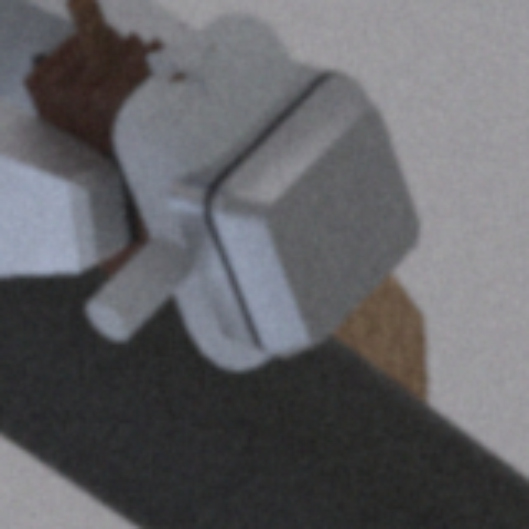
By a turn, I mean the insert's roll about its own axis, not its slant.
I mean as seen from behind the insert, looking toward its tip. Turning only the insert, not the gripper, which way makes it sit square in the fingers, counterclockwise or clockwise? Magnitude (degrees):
counterclockwise, 17°
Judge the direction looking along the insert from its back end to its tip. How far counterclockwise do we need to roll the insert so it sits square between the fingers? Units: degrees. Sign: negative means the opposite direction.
17
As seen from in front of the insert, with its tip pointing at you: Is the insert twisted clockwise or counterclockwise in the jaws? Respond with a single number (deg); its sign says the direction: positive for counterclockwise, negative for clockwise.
17
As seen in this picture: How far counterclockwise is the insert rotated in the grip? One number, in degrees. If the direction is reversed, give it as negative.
17
